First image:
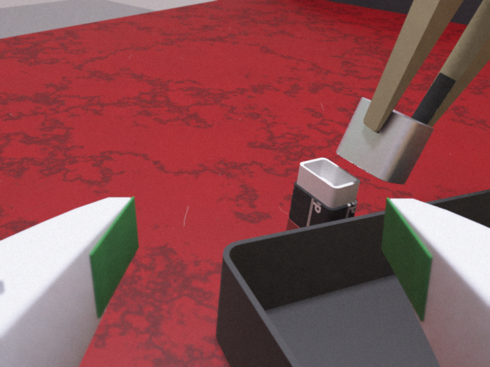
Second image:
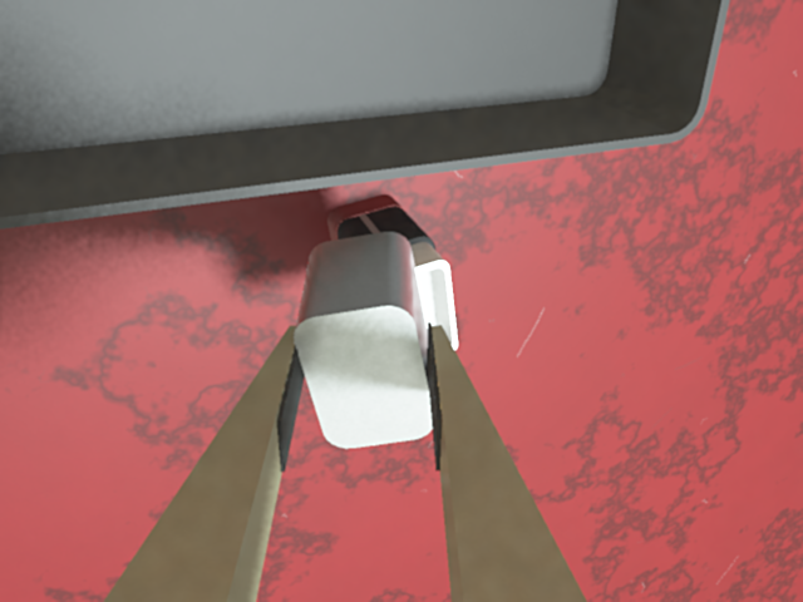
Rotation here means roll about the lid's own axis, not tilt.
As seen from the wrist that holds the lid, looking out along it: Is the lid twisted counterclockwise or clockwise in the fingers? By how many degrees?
10° counterclockwise
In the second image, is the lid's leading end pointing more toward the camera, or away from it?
Away
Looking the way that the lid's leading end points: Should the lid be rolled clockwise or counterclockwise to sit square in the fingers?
Clockwise
